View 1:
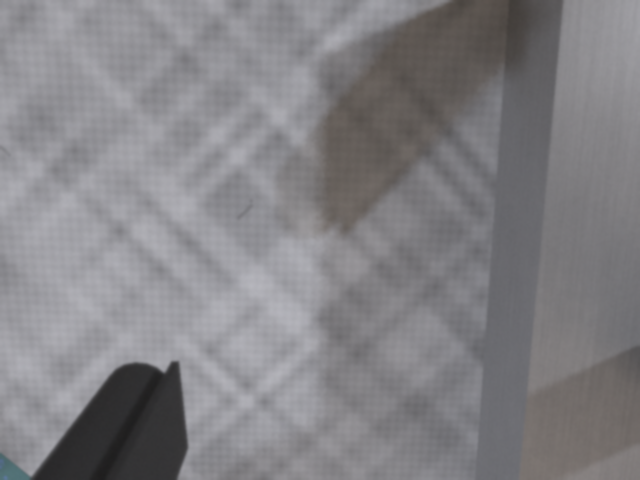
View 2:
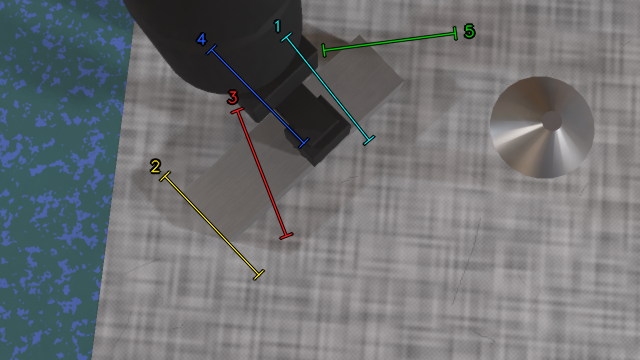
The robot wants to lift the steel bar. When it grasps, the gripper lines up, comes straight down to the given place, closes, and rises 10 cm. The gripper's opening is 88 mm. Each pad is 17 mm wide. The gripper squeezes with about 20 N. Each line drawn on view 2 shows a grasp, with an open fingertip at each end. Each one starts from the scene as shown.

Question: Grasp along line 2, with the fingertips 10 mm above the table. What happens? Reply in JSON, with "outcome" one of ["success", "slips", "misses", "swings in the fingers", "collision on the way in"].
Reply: {"outcome": "swings in the fingers"}

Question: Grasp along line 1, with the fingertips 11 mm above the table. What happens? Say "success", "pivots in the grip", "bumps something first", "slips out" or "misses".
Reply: pivots in the grip

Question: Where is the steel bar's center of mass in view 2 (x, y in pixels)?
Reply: [295, 139]
